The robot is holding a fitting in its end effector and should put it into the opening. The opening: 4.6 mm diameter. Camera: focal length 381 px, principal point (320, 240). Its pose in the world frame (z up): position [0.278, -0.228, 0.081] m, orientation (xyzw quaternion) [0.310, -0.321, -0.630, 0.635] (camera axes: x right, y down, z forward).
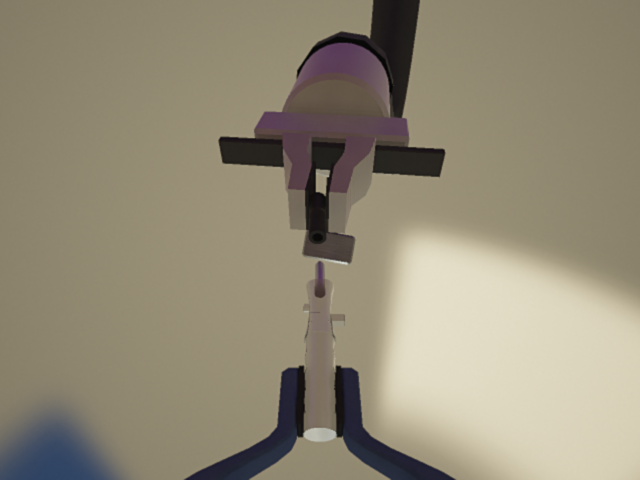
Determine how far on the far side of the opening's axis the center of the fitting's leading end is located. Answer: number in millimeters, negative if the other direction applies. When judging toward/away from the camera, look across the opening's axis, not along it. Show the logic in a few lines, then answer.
Tip at (320, 262), opening at (317, 237)
Gap along the axis ≈ 11.2 mm
Pushed straight in, it lands at (320, 244)
Its miss has a component of 7.1 px to the far side
Scale that way ≈ 1.77 px/mm
Offset = 7.1 / 1.77 = 4.0 mm
So: 4.0
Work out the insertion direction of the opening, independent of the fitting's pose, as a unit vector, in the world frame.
[-1.00, 0.00, -0.07]
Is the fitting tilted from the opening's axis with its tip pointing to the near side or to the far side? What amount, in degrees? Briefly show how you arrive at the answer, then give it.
If it were straight, the fitting would be seen about 44° from end-on
It's seen about 44° from end-on
Its tail end leans 44 - 44 = 0°
So: 0 degrees
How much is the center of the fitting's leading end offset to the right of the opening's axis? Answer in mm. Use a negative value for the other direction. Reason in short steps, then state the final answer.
Tip at (320, 262), opening at (317, 237)
Gap along the axis ≈ 11.2 mm
Pushed straight in, it lands at (320, 244)
Its miss has a component of 2.4 px right
Scale that way ≈ 2.34 px/mm
Offset = 2.4 / 2.34 = 1.0 mm
So: 1.0
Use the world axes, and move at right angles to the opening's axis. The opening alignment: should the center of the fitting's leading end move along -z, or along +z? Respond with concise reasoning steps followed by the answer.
Move right ≈ -1.0 mm, along [0.00, -1.00, 0.02]
Move to the far side ≈ -4.0 mm, along [-0.07, 0.02, 1.00]
z: -1.0 × 0.02 + -4.0 × 1.0 = -4.0 mm
So: -z
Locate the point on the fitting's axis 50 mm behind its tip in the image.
(320, 375)
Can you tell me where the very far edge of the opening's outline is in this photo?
(317, 241)
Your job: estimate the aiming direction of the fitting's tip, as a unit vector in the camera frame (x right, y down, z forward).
[0.00, -0.65, 0.76]
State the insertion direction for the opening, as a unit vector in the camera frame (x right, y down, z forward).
[0.00, -0.65, 0.76]
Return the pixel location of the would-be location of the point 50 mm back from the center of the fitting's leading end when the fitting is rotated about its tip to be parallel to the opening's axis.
(319, 376)
